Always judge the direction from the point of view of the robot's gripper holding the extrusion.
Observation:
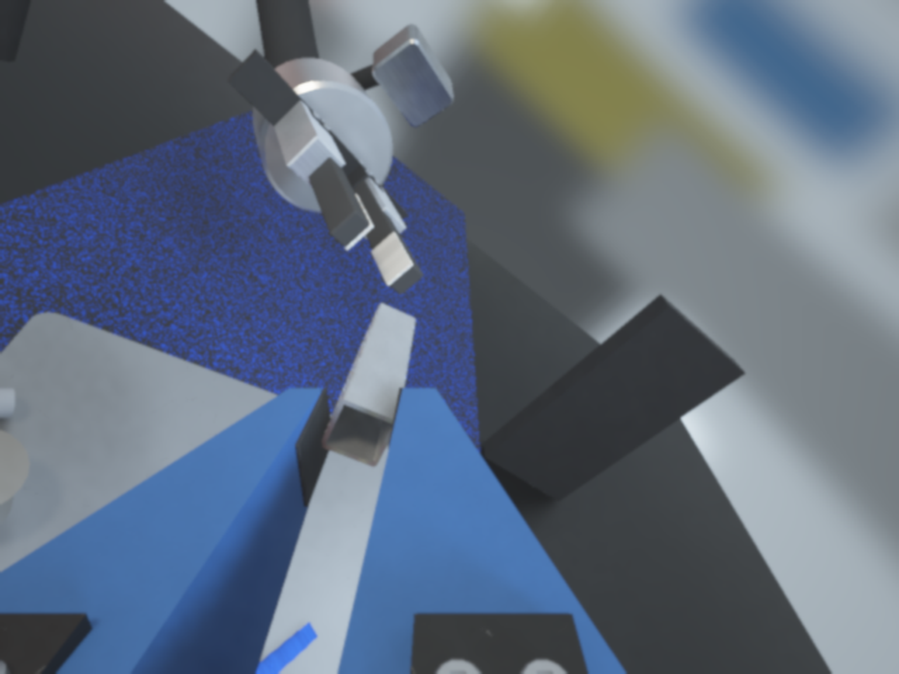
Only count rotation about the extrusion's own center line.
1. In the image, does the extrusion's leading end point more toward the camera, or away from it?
away

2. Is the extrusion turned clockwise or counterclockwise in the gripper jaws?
clockwise
